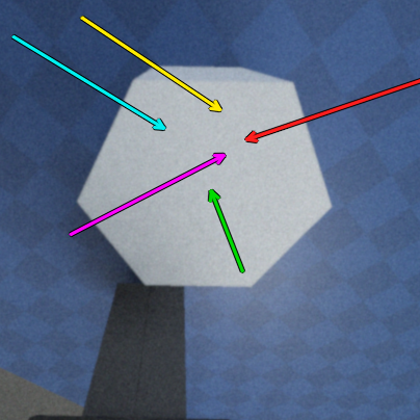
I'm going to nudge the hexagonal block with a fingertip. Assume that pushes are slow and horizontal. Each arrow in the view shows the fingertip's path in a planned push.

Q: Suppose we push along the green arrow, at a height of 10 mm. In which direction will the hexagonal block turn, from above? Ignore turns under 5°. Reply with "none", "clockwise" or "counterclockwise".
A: none
